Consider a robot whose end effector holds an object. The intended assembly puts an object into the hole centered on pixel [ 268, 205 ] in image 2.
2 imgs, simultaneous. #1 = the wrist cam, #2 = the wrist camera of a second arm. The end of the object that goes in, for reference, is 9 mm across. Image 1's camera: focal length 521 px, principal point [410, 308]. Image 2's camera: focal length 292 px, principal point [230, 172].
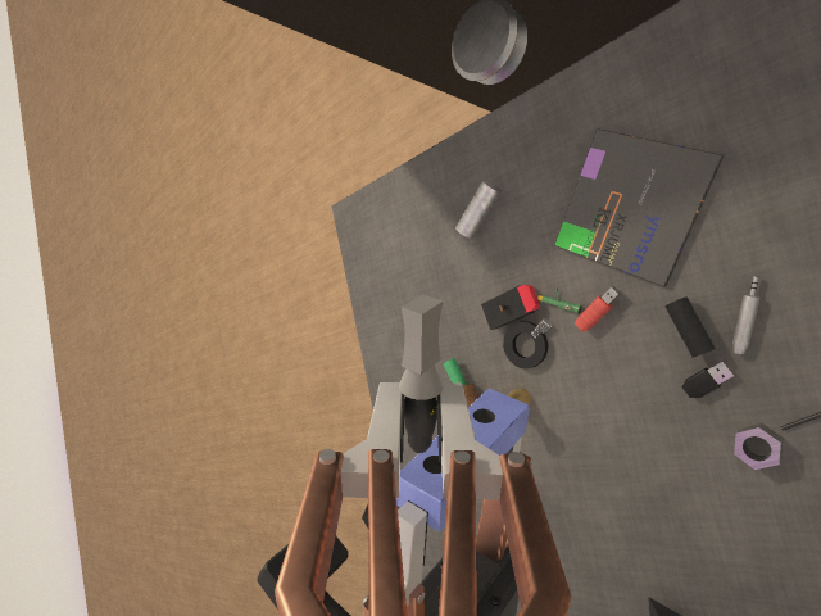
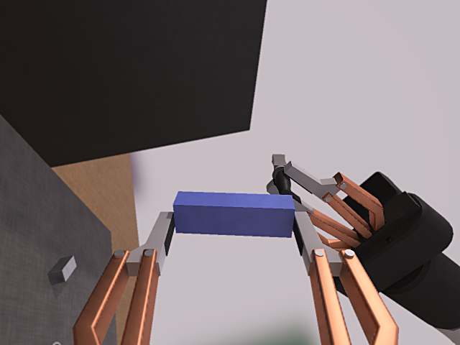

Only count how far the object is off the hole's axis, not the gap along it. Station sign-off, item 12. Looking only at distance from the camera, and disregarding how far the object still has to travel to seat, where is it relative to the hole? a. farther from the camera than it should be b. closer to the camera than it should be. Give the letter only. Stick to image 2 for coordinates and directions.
a
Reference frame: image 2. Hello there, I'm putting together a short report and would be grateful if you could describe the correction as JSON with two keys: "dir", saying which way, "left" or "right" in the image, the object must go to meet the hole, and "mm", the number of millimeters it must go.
{"dir": "left", "mm": 13}
